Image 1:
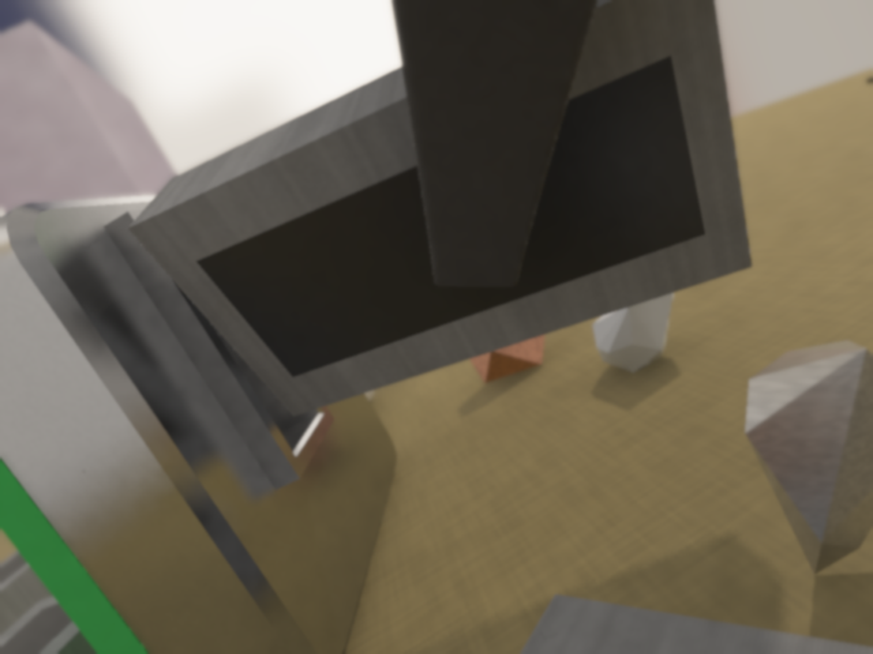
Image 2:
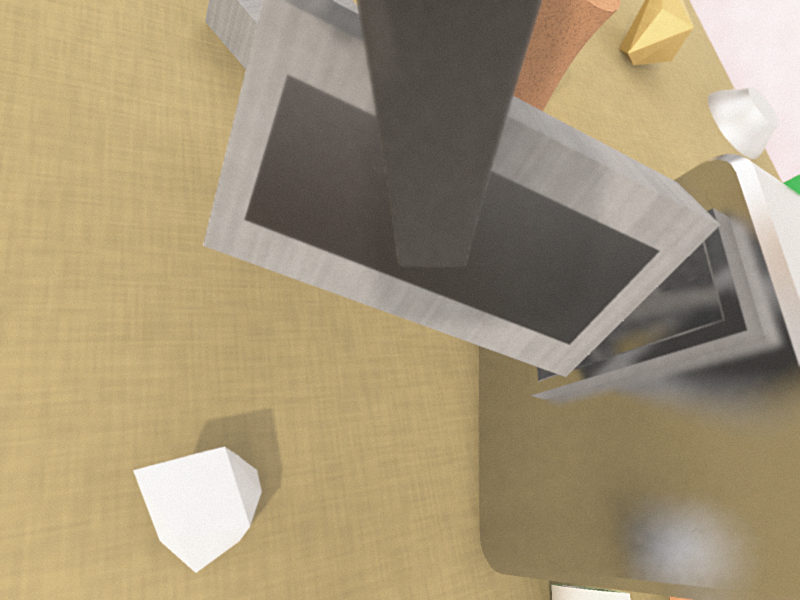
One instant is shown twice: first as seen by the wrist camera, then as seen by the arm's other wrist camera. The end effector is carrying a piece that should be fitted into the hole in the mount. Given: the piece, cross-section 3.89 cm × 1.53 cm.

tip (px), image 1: [234, 303]
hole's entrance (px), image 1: [247, 331]
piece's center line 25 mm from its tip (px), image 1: [373, 248]
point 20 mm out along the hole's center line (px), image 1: [349, 276]
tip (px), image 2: [618, 285]
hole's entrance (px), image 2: [608, 314]
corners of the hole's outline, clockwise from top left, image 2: [535, 312], [698, 232], [720, 318], [539, 378]
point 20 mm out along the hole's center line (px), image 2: [532, 286]
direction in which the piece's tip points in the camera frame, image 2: [0.91, 0.34, 0.26]
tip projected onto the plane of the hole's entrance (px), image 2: [627, 289]
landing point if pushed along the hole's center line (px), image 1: [222, 310]
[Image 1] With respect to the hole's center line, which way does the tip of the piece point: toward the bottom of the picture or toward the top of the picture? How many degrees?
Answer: 6 deg up
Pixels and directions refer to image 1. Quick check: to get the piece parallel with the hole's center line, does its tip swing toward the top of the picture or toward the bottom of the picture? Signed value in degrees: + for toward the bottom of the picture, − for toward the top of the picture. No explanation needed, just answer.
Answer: 6
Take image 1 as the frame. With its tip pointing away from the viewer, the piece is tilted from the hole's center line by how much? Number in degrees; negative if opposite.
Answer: 7
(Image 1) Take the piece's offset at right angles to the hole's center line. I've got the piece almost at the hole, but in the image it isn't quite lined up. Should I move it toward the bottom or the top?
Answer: bottom
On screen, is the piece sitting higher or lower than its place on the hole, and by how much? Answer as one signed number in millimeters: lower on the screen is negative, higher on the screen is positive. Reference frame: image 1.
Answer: +4.9 mm
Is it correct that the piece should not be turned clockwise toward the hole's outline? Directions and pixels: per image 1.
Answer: No
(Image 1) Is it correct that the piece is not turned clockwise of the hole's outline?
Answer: Yes
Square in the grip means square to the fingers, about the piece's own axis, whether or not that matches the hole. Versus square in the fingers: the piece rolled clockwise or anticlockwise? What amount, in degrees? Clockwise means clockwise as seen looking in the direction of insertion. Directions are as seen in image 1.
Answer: 0 deg
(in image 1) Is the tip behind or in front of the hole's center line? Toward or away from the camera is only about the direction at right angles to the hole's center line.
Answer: in front
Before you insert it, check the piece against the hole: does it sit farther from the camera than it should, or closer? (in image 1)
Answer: Closer
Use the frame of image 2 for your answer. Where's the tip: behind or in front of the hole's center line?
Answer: in front
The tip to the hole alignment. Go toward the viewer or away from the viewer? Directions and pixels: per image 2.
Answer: away
